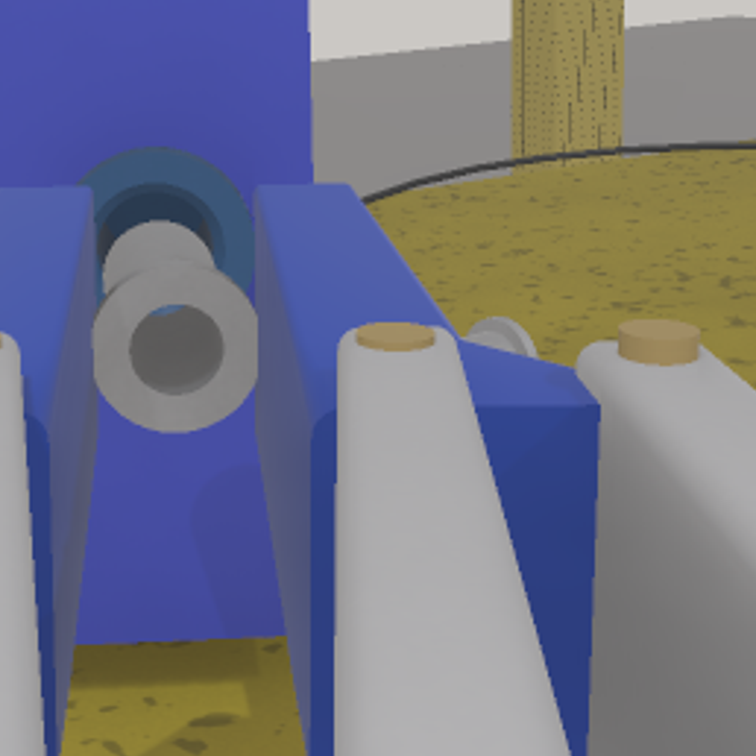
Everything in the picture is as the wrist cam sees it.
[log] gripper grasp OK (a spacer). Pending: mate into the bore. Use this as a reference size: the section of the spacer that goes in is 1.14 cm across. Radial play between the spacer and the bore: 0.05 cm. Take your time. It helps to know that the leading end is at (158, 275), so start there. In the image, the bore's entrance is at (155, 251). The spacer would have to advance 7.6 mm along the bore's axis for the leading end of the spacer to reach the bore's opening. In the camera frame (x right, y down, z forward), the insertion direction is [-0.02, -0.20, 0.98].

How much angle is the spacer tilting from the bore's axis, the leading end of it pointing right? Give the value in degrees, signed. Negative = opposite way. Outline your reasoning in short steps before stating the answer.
Leading end at (158, 275)
20 mm back along its center line: (172, 330)
If it were straight, that would be at (160, 327)
The difference has a component of 11.4 px right
At about 10.92 px/mm, that's 11.4 / 10.92 = 1.0 mm
Its tail end leans asin(1.0 / 20) = 3° that way, so its leading end points left
Answer: -3
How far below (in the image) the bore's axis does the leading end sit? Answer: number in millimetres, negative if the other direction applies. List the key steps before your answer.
Leading end at (158, 275), bore at (155, 251)
Gap along the axis ≈ 7.6 mm
Pushed straight in, it lands at (158, 258)
Its miss has a component of 6.9 px down in the image
Scale that way ≈ 9.17 px/mm
Offset = 6.9 / 9.17 = 0.8 mm
Answer: 0.8
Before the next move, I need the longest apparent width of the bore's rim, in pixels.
117 px
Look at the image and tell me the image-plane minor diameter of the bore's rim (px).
113 px
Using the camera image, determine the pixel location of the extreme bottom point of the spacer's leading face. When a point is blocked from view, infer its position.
(158, 329)
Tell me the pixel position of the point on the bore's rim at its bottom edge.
(155, 308)
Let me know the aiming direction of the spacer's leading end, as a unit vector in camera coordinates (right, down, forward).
[-0.07, -0.22, 0.97]
